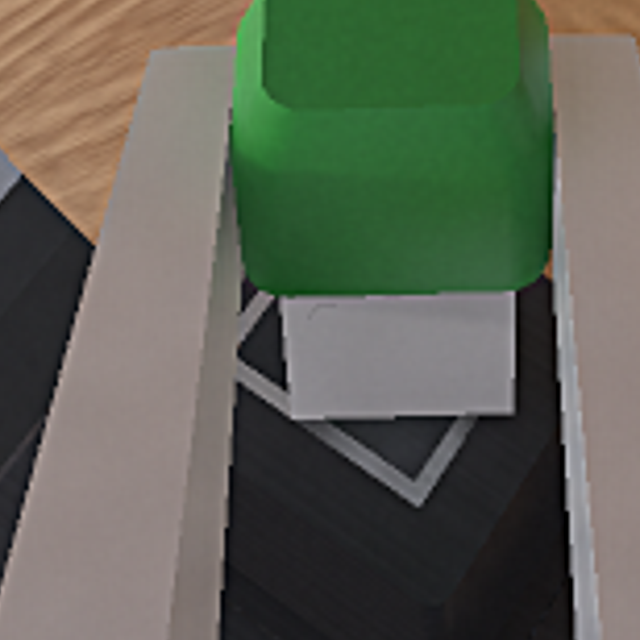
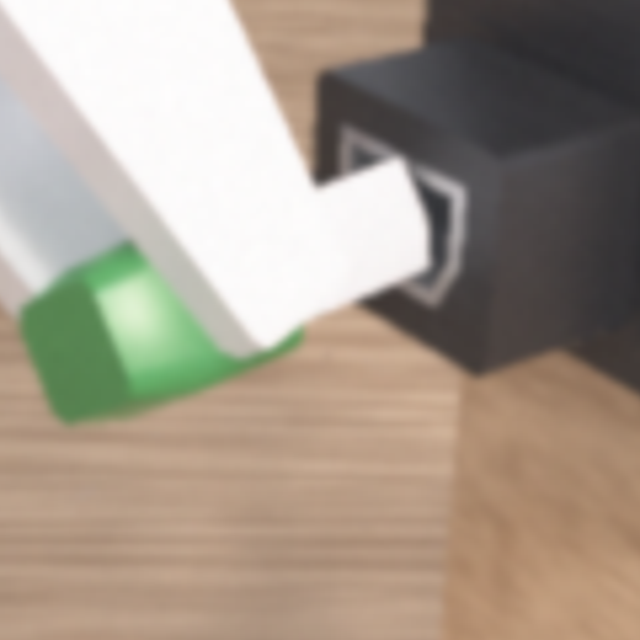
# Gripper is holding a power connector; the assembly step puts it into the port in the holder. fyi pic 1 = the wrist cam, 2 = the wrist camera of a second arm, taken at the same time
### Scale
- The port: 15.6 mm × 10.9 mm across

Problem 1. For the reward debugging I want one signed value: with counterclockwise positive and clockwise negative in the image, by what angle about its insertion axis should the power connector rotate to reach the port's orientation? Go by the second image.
-35°
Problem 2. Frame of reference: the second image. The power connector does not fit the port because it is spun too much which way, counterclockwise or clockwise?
counterclockwise
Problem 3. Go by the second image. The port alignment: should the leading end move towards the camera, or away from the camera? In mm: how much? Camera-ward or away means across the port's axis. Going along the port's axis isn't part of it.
2.5 mm towards
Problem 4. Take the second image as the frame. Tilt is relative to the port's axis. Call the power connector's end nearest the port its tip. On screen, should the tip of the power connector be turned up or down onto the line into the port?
down
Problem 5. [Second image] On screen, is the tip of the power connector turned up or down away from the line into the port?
up
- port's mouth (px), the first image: [367, 351]
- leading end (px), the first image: [402, 345]
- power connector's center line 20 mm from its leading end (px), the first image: [396, 176]
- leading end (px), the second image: [379, 227]
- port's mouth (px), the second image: [398, 220]
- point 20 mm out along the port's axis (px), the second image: [228, 269]
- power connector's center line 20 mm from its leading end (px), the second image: [214, 295]
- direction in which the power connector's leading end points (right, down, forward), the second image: [0.73, -0.25, 0.63]
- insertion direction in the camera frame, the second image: [0.76, -0.16, 0.63]
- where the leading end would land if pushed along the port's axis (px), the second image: [384, 226]
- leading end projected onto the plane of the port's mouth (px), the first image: [402, 350]
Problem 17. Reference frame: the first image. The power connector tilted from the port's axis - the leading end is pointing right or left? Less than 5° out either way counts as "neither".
neither
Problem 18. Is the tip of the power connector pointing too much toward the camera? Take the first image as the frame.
Yes
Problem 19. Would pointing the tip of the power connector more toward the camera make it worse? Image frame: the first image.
Yes
